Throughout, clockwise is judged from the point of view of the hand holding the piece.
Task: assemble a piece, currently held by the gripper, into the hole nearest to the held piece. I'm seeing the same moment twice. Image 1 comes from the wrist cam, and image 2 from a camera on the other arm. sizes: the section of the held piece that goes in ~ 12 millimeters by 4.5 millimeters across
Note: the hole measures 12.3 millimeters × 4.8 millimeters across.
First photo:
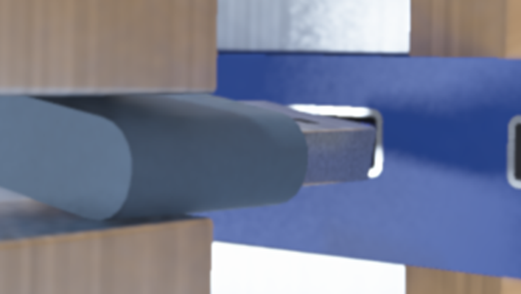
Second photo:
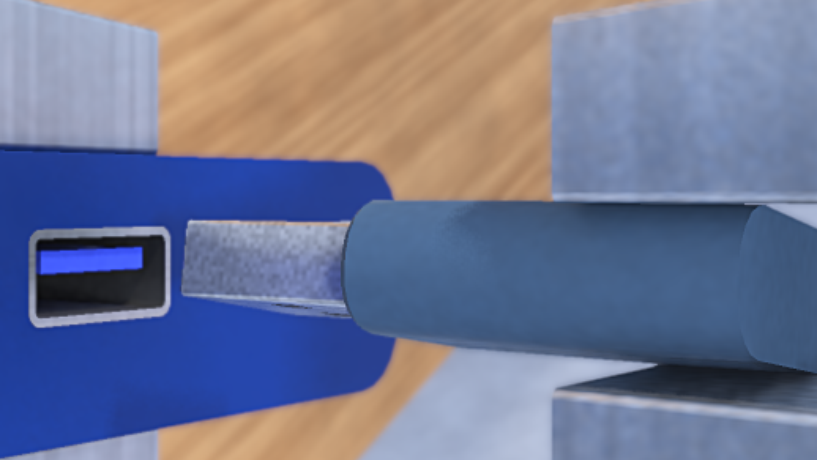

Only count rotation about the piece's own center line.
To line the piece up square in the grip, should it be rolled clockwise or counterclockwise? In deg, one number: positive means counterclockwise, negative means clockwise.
9.0

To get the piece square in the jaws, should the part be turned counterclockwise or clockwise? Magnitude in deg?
Counterclockwise, 9.0°
